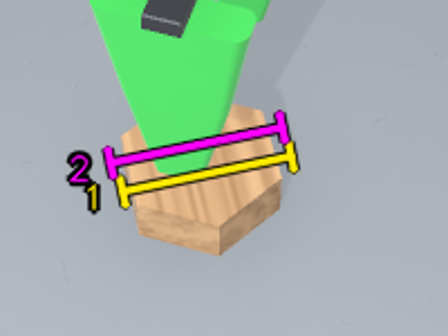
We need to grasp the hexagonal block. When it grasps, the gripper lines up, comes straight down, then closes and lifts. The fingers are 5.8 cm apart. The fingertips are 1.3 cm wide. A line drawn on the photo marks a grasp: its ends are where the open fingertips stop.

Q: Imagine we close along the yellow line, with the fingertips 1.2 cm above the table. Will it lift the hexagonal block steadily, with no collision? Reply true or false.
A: true
